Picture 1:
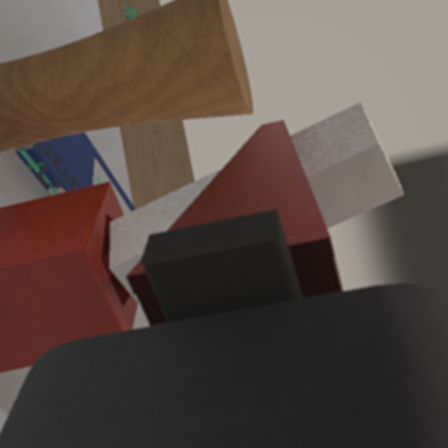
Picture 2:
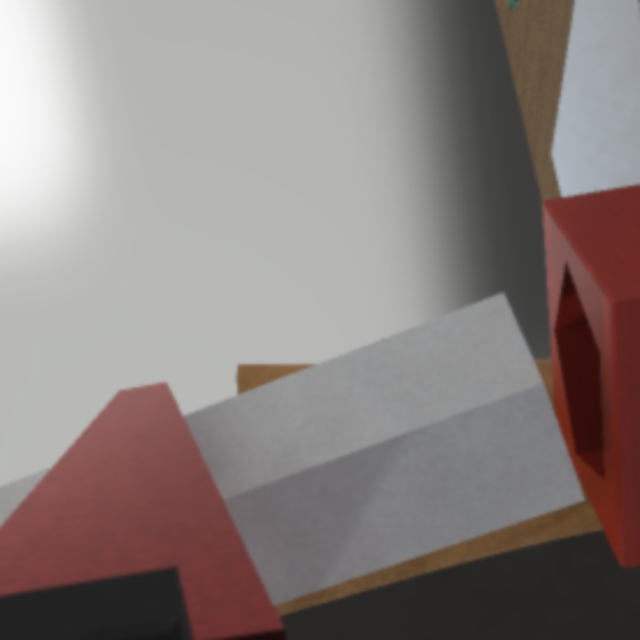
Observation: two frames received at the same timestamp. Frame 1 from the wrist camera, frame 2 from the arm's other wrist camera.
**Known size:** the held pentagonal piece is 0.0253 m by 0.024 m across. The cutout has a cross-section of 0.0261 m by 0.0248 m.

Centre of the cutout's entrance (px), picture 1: (119, 259)
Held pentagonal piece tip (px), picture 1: (133, 264)
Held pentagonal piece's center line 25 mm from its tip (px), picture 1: (213, 227)
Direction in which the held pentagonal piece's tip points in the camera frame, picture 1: [-0.89, 0.42, 0.18]
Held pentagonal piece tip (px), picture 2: (543, 399)
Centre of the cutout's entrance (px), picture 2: (579, 375)
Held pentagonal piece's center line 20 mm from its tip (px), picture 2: (378, 459)
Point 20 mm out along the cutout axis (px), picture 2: (407, 401)
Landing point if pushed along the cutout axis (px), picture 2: (587, 392)
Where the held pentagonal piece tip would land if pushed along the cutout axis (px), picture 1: (116, 268)
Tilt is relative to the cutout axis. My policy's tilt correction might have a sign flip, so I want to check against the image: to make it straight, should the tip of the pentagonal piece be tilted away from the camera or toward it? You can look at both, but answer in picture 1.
The tip should be tilted toward the camera.
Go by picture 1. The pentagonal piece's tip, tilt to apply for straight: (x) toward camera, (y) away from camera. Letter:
x
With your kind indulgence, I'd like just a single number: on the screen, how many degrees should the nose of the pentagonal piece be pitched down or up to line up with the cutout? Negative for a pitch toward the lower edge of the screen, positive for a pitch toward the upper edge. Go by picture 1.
+11°
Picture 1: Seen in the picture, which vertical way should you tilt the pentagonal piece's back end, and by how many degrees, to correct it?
Down, 11°
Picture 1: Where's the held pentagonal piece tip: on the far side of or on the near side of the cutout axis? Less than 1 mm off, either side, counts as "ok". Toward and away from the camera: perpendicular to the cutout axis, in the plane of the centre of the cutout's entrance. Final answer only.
Near side
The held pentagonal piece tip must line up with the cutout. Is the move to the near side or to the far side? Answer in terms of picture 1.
Far side
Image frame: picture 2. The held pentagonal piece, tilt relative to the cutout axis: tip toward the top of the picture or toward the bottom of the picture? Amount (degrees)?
12° up
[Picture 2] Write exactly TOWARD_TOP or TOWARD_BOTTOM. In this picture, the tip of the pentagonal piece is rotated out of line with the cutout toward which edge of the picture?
TOWARD_TOP
